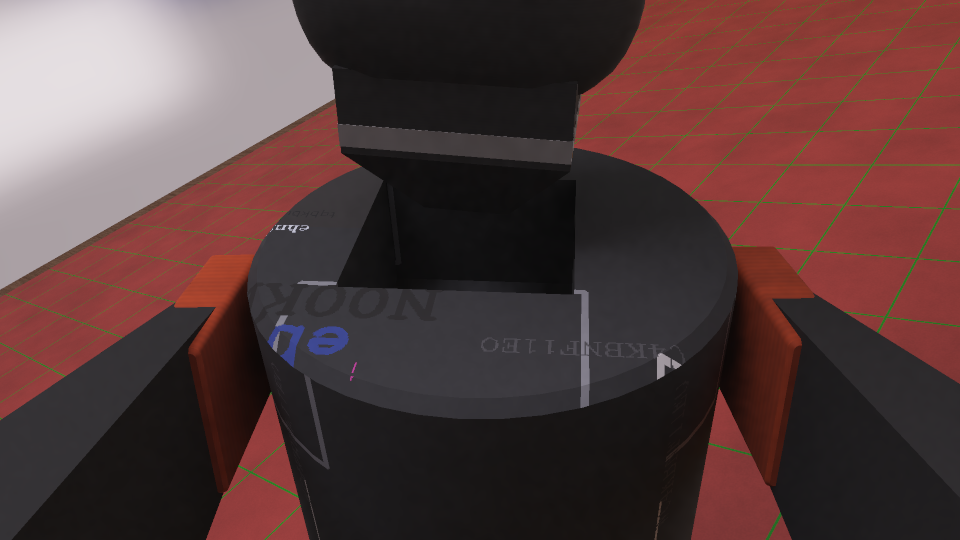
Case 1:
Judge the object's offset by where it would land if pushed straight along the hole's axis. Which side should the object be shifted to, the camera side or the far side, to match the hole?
The camera side, 5.9 mm.
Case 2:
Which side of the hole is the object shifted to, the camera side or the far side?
The far side, 5.9 mm.
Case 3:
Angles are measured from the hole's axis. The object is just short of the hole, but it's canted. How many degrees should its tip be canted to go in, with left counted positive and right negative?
-2°
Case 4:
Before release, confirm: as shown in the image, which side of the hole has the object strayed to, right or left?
Right
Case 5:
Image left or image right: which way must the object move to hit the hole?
Image left
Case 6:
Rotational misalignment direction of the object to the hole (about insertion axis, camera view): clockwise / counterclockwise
clockwise
